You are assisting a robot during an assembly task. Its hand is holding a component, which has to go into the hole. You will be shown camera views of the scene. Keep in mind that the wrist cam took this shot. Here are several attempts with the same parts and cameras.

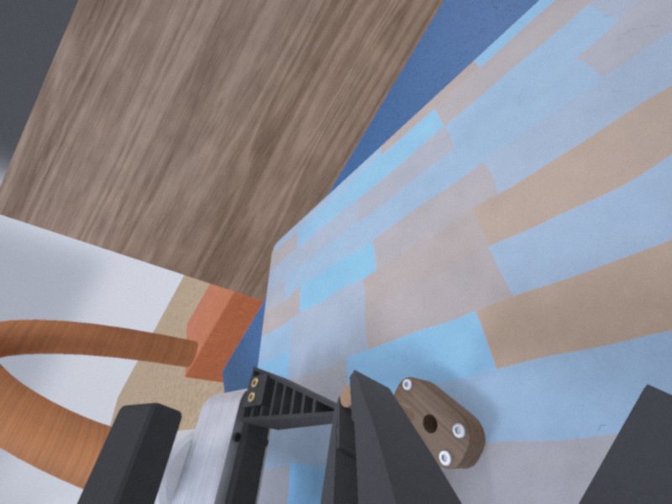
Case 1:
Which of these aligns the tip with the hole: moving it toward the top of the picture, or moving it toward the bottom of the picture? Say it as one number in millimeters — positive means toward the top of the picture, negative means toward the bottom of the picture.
-1.8
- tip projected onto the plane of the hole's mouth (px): (432, 419)

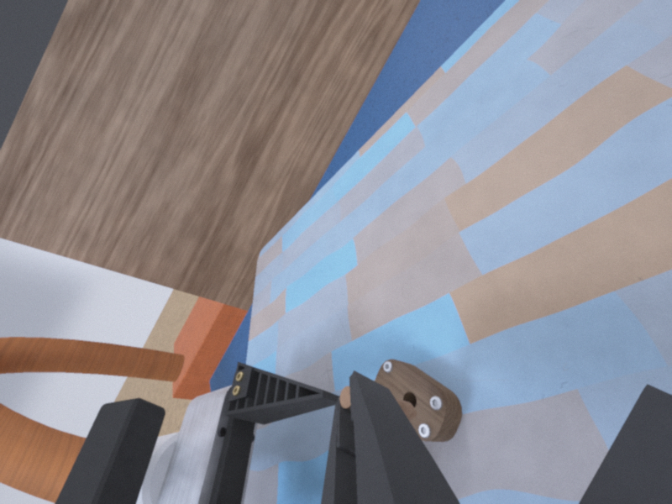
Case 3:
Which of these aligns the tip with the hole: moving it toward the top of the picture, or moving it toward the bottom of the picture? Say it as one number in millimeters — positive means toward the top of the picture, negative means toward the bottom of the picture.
4.8
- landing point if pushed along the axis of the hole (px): (425, 414)
